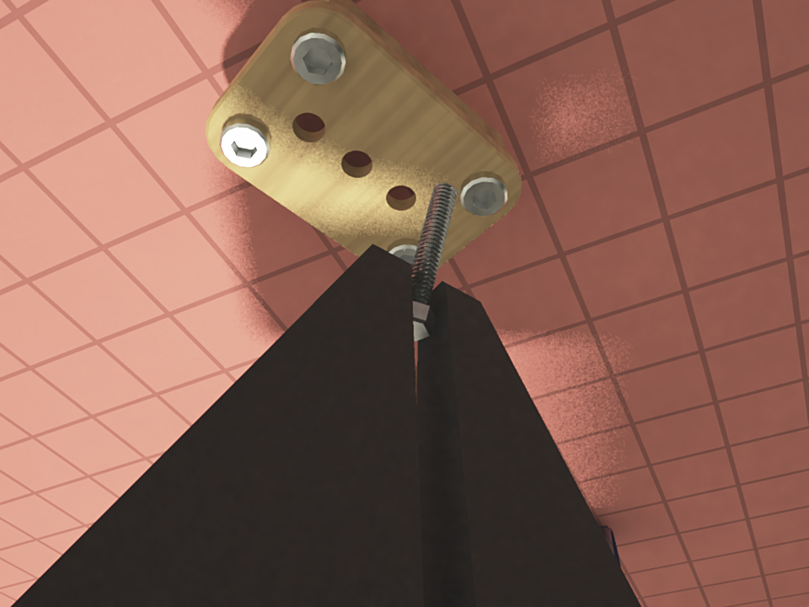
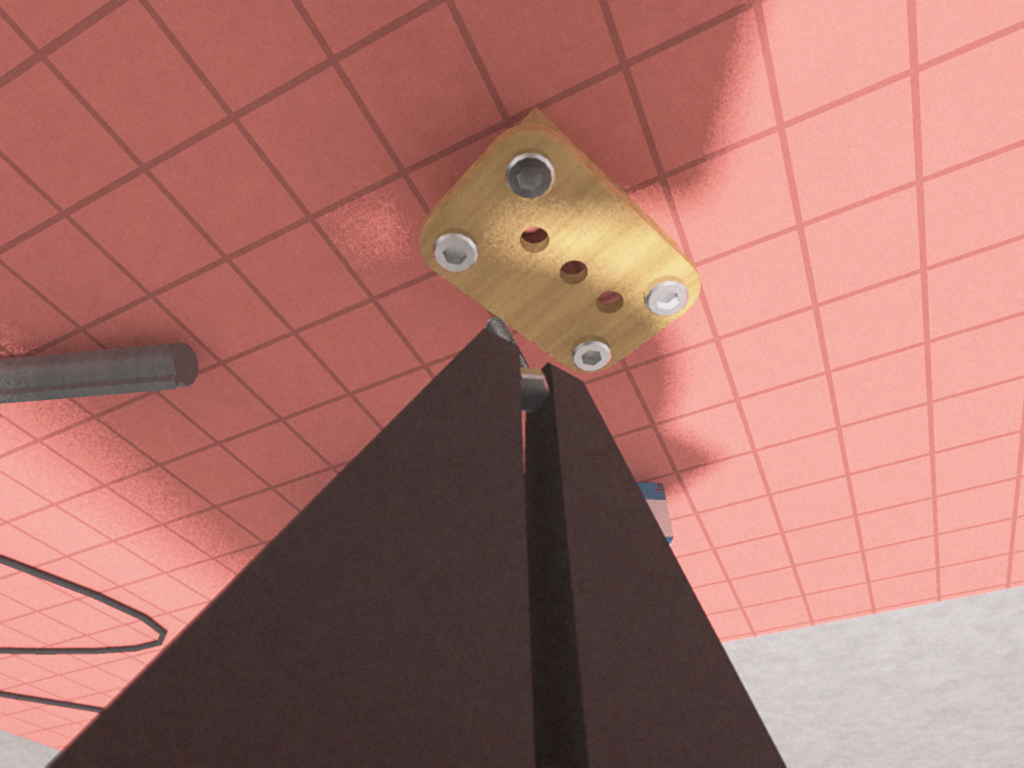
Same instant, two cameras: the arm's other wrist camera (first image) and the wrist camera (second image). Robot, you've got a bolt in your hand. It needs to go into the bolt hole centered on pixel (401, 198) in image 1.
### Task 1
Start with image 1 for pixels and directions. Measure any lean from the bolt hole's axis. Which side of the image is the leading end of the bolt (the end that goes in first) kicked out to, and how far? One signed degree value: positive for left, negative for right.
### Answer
-13°
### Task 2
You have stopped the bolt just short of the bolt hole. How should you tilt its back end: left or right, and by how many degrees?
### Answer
Right, 13°
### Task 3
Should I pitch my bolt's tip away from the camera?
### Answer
Yes.
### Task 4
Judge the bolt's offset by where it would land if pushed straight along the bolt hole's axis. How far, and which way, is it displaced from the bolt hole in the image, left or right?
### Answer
5.7 mm right
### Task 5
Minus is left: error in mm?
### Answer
5.7 mm
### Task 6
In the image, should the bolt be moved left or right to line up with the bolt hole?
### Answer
Left
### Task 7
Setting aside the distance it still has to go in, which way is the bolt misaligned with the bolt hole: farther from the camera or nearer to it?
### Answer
Nearer
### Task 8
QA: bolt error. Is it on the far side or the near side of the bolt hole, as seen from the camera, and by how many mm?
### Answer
Near side, 7.7 mm
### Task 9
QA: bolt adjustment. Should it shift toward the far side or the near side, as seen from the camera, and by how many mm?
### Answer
Far side, 7.7 mm
